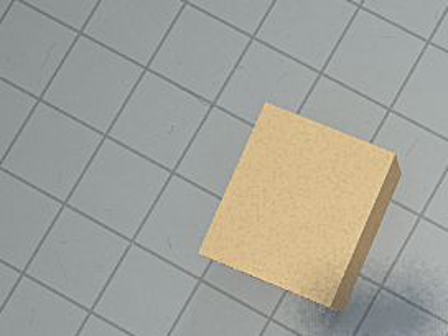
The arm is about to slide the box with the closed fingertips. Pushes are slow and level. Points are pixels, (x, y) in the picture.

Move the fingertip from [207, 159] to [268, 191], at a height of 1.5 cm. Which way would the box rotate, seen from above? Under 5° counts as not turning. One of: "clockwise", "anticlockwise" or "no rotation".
no rotation
